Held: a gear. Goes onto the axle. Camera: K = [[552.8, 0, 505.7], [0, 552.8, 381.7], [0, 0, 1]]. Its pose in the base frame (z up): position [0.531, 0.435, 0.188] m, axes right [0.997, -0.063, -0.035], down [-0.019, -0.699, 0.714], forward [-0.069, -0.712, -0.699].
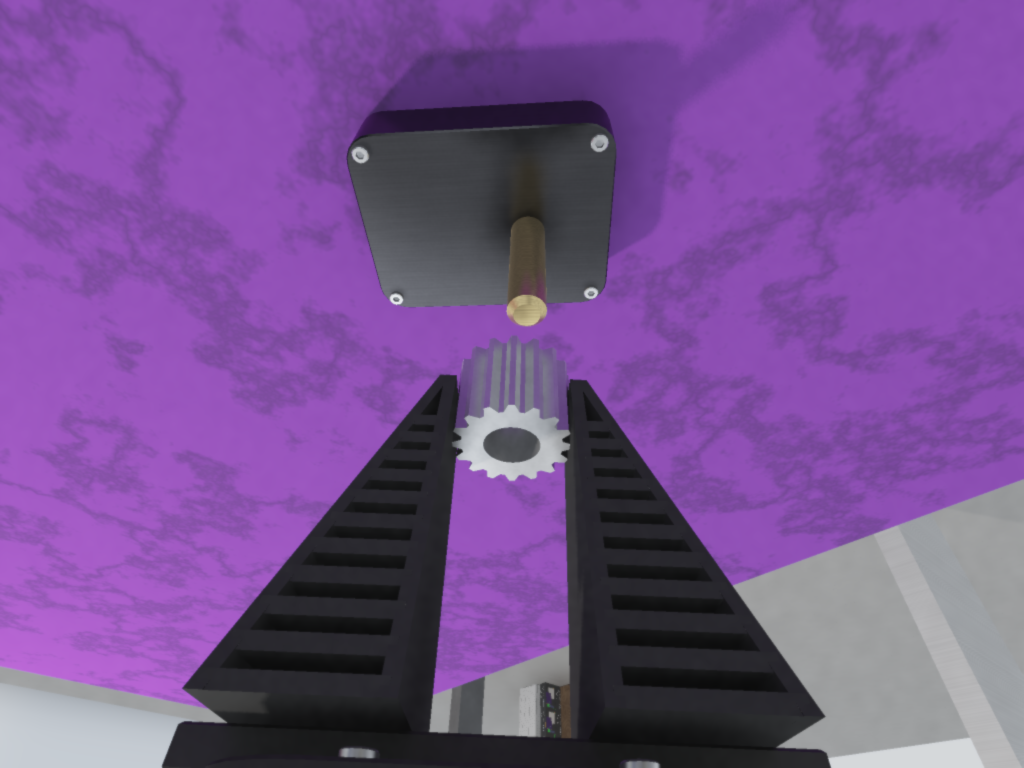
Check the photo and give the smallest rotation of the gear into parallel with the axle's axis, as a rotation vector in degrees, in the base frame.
[0, 0, 0]
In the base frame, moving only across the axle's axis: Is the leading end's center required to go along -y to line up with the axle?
yes
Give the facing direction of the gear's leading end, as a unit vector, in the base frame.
[0.00, 0.00, -1.00]
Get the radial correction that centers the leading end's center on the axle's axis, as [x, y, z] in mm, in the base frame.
[2.6, -4.4, 0.0]
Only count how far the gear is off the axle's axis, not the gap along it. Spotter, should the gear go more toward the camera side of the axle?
No
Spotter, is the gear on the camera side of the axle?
Yes
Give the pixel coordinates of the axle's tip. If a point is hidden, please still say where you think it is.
(526, 315)
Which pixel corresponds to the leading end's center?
(514, 376)
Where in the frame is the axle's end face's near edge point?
(527, 304)
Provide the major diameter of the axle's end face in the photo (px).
27 px
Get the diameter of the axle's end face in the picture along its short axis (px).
21 px
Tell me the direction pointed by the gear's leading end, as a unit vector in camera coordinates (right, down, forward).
[0.03, -0.71, 0.70]
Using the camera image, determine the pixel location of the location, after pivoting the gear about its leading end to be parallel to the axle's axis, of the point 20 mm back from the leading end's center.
(511, 442)
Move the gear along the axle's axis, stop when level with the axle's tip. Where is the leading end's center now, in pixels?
(516, 303)
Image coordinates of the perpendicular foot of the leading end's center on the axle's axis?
(525, 388)
